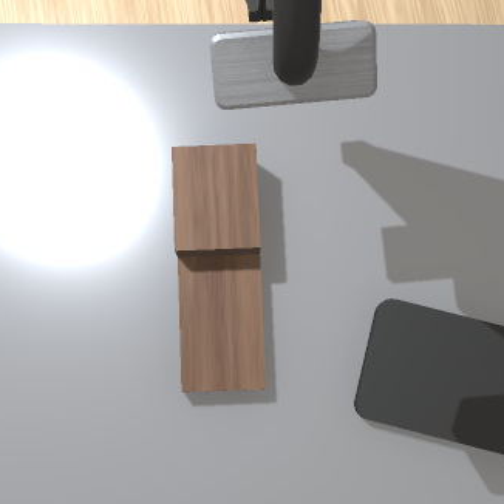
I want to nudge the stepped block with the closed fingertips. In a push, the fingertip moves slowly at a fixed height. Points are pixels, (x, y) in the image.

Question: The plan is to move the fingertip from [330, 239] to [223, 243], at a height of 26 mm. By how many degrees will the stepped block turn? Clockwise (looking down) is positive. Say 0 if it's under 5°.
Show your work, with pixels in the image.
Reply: In the image, it goes mostly left.
The center of mass is at [218, 246]. Projected to the push's height, it's at [217, 242].
The push's line passes through the center of mass.
Pushing left, through the center of mass, slides it with almost no turn.
Answer: 0
